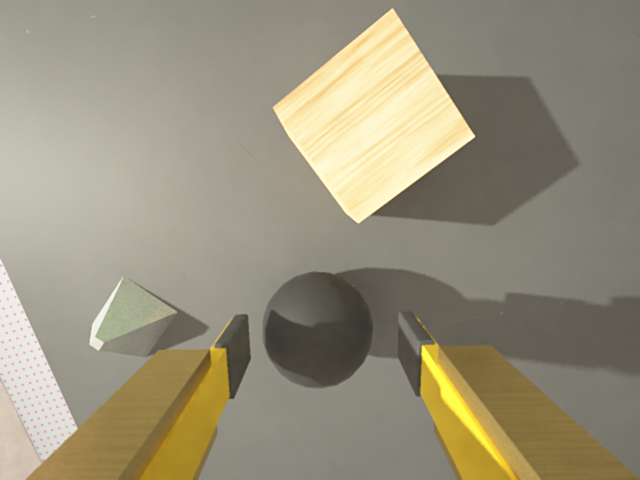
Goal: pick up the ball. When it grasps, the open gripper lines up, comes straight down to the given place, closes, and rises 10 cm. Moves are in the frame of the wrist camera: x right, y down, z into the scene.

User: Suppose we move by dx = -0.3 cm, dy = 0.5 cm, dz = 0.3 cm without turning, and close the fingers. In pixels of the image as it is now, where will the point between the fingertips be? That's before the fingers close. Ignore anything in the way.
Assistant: [315, 345]

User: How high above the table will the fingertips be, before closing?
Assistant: 4.4 cm

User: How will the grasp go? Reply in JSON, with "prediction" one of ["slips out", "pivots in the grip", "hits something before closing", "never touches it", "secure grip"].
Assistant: {"prediction": "slips out"}

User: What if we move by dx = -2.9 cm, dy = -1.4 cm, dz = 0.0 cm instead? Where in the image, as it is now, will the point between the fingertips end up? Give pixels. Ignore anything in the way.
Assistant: [254, 301]

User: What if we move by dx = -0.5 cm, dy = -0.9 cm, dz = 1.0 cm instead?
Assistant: [312, 308]

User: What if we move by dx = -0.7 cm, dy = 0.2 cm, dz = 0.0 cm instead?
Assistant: [306, 341]

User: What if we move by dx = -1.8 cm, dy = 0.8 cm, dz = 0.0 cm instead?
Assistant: [280, 354]

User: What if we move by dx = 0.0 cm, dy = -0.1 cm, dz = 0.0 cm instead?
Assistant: [323, 333]

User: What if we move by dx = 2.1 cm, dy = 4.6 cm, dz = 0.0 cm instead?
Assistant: [373, 446]
